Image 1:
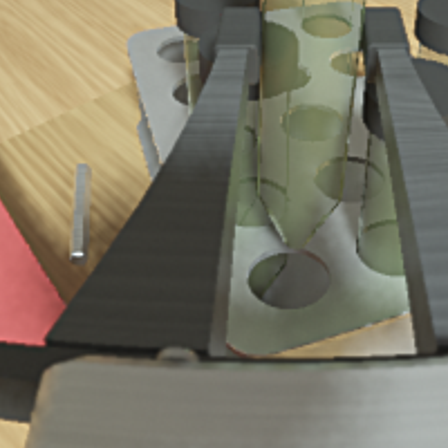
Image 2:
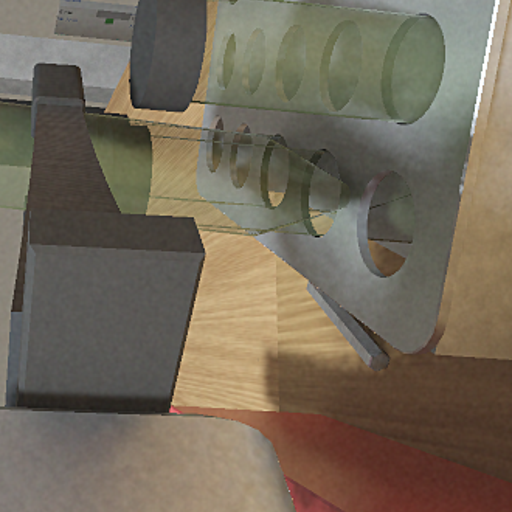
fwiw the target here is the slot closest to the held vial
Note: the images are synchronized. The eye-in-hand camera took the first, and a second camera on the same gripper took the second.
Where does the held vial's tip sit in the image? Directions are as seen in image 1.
[295, 242]

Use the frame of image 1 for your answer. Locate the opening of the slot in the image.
[288, 277]

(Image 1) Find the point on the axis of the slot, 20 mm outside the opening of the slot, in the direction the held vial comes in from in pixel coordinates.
[289, 231]

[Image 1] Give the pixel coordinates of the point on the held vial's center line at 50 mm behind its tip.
[305, 108]

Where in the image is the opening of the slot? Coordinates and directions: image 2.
[383, 223]

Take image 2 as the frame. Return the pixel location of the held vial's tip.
[343, 196]

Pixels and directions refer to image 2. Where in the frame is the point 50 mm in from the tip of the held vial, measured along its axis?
[141, 171]

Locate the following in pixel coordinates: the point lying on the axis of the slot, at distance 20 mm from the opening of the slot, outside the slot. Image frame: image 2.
[301, 216]

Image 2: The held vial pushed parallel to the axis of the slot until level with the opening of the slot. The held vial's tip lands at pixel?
[373, 198]

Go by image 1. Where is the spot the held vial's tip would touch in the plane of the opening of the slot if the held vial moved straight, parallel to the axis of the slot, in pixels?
[295, 258]

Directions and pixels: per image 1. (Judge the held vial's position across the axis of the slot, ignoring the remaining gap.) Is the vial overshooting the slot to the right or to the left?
right

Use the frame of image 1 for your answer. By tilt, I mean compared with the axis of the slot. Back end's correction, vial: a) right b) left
b

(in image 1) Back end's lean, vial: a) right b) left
a

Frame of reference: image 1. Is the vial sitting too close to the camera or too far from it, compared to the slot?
Too far

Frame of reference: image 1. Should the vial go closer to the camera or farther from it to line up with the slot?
Closer
